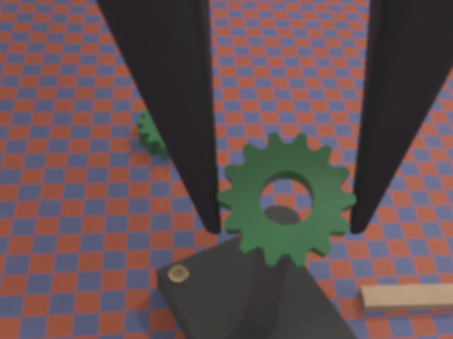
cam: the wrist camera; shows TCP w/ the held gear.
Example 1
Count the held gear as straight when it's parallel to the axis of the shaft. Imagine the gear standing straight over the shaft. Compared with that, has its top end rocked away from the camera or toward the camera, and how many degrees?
Toward the camera, 29 degrees.
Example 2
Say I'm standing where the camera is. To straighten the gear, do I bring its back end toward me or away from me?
Away
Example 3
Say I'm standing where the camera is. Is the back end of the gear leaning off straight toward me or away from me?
Toward
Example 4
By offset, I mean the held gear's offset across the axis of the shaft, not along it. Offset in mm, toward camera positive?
1 mm
